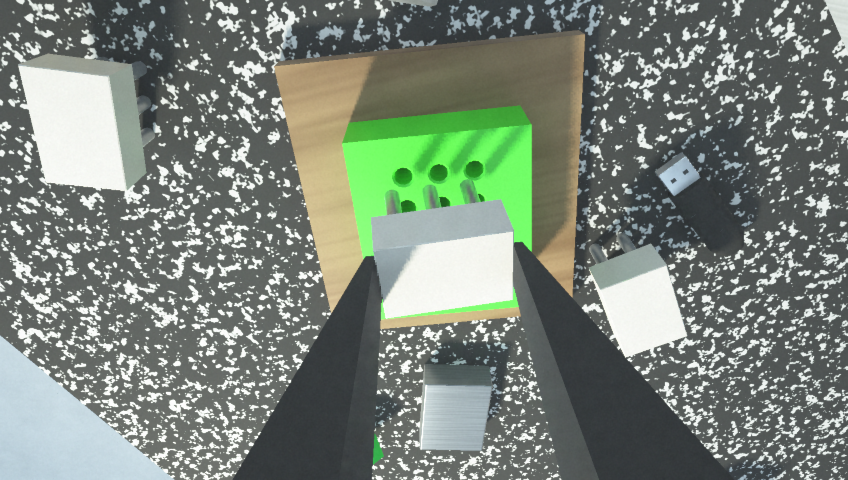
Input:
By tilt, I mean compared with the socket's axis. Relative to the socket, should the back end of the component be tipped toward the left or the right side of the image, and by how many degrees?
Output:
Toward the left side, 5 degrees

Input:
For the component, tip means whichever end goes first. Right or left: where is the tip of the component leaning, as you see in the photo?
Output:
left

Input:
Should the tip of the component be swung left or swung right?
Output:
It should be swung right.

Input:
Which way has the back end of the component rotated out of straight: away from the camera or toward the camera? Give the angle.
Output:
Away from the camera, 7°

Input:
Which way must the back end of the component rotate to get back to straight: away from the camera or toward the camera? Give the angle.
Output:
Toward the camera, 7°

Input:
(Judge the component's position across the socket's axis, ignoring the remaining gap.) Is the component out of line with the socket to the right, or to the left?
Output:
left
